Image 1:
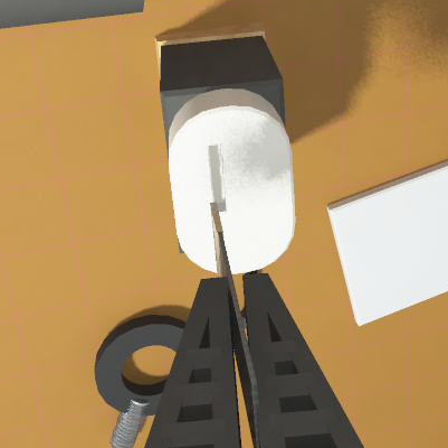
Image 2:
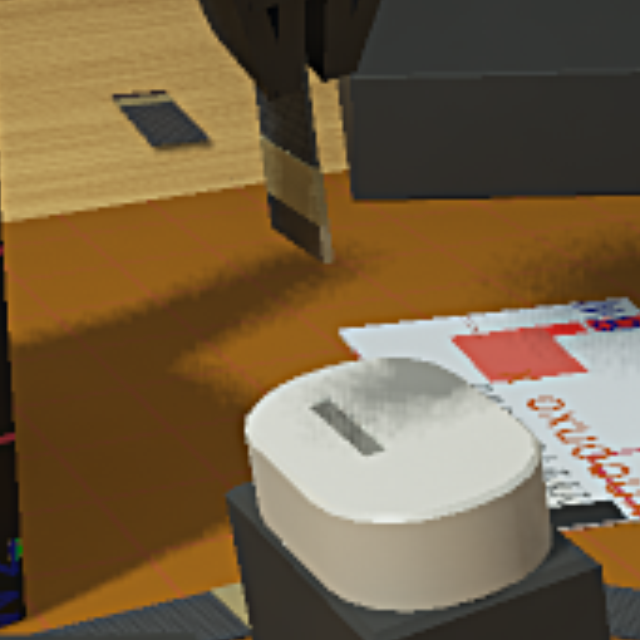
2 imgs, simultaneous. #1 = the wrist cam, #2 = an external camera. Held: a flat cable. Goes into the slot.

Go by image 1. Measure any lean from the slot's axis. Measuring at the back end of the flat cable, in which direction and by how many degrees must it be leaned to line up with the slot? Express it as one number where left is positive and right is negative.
+2.6°
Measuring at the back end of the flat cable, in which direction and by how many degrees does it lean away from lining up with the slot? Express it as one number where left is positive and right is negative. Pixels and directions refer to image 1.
-2.6°
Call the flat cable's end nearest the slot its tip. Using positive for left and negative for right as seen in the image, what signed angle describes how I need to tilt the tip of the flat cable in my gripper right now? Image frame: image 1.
-2.6°
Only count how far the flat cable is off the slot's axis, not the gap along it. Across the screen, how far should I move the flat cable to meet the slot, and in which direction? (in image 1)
1.7 mm to the right
